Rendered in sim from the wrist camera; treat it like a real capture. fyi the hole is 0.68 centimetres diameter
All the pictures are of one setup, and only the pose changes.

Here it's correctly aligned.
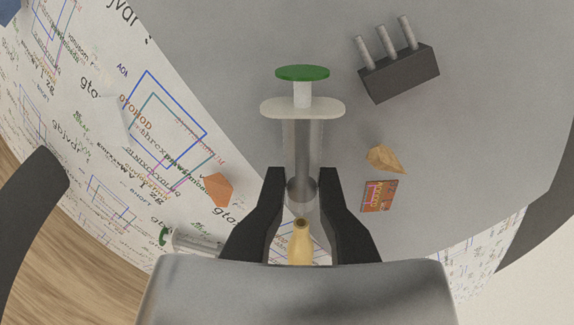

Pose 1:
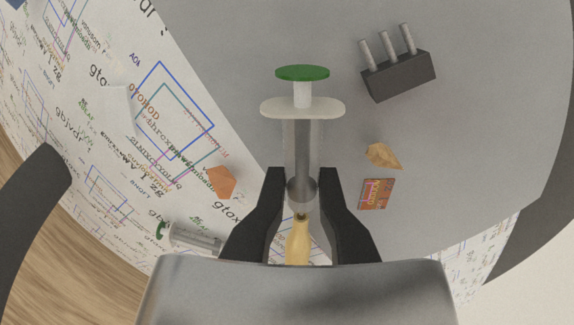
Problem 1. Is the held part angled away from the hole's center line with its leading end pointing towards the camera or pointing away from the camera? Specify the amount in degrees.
2° away
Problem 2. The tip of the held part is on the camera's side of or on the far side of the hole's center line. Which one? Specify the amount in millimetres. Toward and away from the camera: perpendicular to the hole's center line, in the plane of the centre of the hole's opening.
6.0 mm to the camera's side
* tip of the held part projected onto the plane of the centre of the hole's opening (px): (300, 223)
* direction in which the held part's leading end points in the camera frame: [0.04, 0.78, 0.62]

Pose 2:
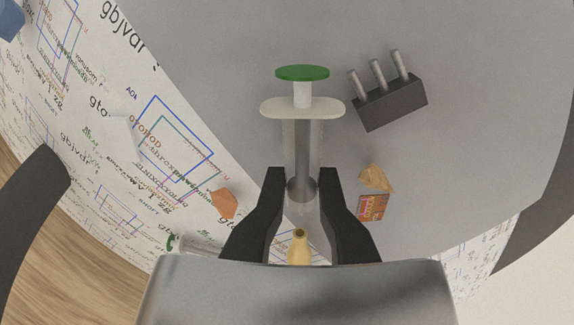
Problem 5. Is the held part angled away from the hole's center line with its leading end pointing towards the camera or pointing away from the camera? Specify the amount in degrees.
0°
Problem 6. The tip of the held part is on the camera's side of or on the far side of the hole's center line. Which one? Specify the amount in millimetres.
3.0 mm to the camera's side
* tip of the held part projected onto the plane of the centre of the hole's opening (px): (300, 236)
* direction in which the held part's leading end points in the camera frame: [0.04, 0.78, 0.62]
